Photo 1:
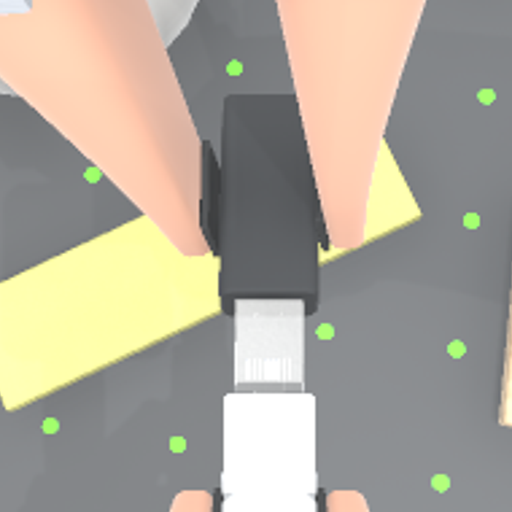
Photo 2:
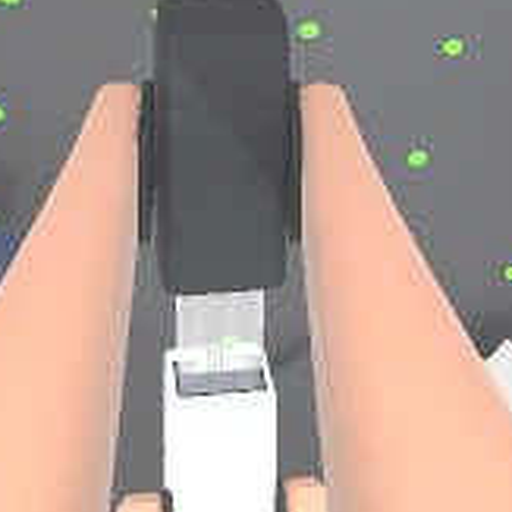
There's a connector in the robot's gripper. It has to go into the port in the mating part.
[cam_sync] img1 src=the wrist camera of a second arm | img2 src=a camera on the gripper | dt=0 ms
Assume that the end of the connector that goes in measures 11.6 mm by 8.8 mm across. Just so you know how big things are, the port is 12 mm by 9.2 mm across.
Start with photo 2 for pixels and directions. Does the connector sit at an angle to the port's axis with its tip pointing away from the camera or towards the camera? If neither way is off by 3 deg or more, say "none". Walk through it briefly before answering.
Tip at (219, 357)
50 mm back along its center line: (220, 39)
If it were straight, that would be at (220, 39)
The difference has a component of 0.3 px away from the camera
At about 3.16 px/mm, that's 0.3 / 3.16 = 0.1 mm
Its back end leans asin(0.1 / 50) = 0° that way
=> none
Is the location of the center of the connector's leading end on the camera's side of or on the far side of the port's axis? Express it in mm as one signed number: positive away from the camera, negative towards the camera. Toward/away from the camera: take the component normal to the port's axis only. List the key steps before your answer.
Photo 2: tip at (219, 357), port at (219, 375)
Photo 1: tip at (269, 387), port at (269, 404)
Let g be the gap along the axis, d the offset away from photo 2's camera, and s the offset to the right in photo 2
s ≈ -0.1 mm
In photo 2 it looks 2.4 mm out along the axis: 0.79 g + 0.62 d = 2.4
In photo 1 it looks 2.8 mm out along the axis: 0.97 g - 0.26 d + 0.03 s = 2.8
Solving: g = 2.9 mm, d = 0.1 mm
=> 0.1
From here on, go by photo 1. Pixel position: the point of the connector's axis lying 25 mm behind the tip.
(269, 252)
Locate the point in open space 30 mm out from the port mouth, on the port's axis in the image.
(269, 241)
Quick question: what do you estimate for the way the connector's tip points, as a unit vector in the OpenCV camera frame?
[0.00, 0.93, -0.37]
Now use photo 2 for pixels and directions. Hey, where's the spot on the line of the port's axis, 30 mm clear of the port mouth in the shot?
(220, 191)
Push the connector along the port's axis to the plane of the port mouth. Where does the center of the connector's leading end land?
(219, 375)
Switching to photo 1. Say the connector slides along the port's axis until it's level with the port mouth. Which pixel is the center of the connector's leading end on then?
(269, 404)
